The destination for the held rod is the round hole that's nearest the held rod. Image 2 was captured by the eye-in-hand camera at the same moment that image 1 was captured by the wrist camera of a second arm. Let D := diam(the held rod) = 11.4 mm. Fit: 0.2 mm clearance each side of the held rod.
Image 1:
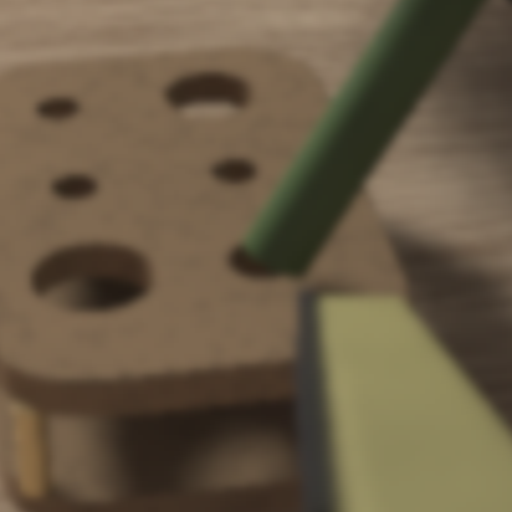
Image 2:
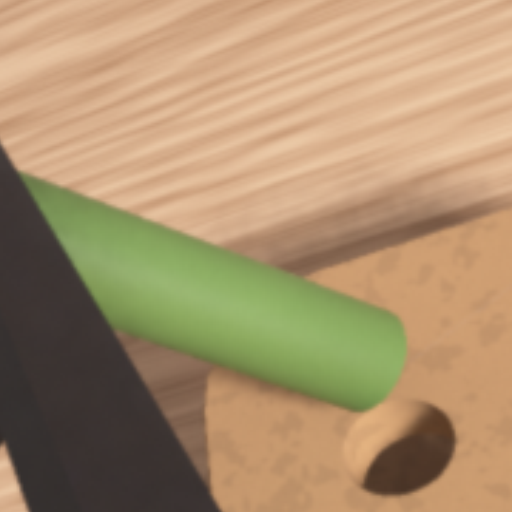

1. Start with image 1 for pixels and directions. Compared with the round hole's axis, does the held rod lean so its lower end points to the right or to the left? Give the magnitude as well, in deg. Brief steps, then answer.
Lower end at [274, 257]
30 mm back along its center line: [376, 100]
If it were straight, that would be at [273, 88]
The difference has a component of 103.5 px to the right
At about 6.7 px/mm, that's 103.5 / 6.7 = 15.4 mm
Its tail end leans asin(15.4 / 30) = 31° that way, so its lower end points to the left
Answer: left, 31°
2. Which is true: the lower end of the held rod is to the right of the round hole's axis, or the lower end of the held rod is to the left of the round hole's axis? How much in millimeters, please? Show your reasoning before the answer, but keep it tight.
Lower end at [274, 257], round hole at [264, 258]
Gap along the axis ≈ 5.3 mm
Pushed straight in, it lands at [274, 285]
Its miss has a component of 10.1 px to the right
Scale that way ≈ 6.33 px/mm
Offset = 10.1 / 6.33 = 1.6 mm
Answer: right, 1.6 mm
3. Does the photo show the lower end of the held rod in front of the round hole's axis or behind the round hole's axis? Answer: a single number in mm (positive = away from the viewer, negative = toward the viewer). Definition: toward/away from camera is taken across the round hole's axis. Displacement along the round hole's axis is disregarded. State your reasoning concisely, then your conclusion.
Image 1: lower end at [274, 257], round hole at [264, 258]
Image 2: lower end at [368, 360], round hole at [398, 446]
Let g be the gap along the axis, d the offset away from image 1's camera, and s the offset to the right in image 1
s ≈ 1.6 mm
In image 1 it looks 0.2 mm out along the axis: 0.83 g + 0.55 d = 0.2
In image 2 it looks 9.2 mm out along the axis: 0.59 g - 0.72 d + 0.35 s = 9.2
Solving: g = 5.3 mm, d = -7.6 mm
Answer: -7.6
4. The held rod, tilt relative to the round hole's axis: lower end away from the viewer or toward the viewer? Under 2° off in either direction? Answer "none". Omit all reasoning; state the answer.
toward
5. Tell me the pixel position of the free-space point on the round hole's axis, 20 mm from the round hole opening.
[263, 150]
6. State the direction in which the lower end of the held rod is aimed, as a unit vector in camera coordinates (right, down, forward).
[-0.51, 0.79, 0.34]
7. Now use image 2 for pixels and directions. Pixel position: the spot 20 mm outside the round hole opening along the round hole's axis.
[332, 334]
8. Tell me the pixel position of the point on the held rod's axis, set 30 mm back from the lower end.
[126, 273]
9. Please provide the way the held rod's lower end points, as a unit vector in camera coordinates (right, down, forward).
[0.89, 0.30, 0.34]
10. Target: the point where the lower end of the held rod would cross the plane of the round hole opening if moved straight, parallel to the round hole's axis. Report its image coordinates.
[384, 388]
